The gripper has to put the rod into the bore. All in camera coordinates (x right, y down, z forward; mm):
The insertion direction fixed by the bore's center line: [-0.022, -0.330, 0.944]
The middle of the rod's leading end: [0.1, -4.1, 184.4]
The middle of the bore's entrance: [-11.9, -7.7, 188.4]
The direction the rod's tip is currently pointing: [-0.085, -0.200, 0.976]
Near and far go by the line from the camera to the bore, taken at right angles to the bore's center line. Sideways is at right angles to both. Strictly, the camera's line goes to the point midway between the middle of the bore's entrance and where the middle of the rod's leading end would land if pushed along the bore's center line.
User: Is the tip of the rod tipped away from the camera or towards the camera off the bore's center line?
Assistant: away
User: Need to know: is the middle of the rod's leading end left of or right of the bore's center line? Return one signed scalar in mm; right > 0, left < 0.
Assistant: 12
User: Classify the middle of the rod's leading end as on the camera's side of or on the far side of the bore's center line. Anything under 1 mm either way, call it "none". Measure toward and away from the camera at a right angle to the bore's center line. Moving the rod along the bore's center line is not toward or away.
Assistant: far side
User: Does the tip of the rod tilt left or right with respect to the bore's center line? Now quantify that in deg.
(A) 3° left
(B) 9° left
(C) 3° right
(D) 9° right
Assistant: A
